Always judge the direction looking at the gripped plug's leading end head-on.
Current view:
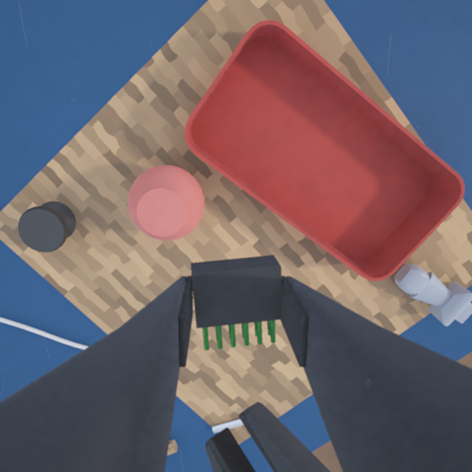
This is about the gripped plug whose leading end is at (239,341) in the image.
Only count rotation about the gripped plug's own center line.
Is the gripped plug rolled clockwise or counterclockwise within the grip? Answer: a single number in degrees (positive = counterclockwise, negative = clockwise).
-4

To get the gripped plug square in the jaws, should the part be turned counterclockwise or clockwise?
counterclockwise
